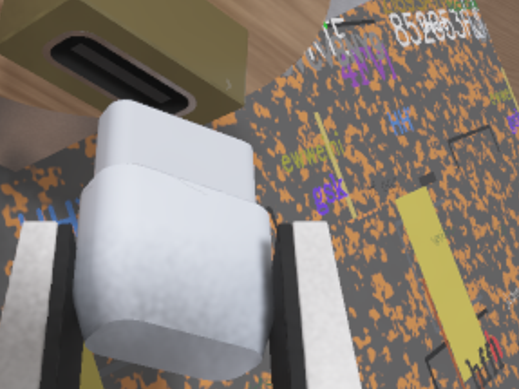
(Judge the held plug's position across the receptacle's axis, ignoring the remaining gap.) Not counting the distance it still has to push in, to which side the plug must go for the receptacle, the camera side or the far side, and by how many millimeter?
To the far side, 2.2 mm.

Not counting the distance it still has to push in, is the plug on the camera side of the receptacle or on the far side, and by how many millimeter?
On the camera side, 2.2 mm.

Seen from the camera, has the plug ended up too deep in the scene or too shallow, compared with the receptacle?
Too shallow

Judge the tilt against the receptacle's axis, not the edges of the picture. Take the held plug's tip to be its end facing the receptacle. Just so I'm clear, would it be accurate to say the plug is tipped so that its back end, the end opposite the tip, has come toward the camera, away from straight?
Yes

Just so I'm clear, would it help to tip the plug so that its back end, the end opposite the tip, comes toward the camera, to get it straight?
No

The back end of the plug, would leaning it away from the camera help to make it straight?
Yes

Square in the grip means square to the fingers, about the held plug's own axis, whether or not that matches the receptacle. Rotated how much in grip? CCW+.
-30°

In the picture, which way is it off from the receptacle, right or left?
right

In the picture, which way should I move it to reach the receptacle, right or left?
left

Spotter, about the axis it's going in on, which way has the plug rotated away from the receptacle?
Counterclockwise

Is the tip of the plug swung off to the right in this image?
No.

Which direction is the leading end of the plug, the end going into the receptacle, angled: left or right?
left
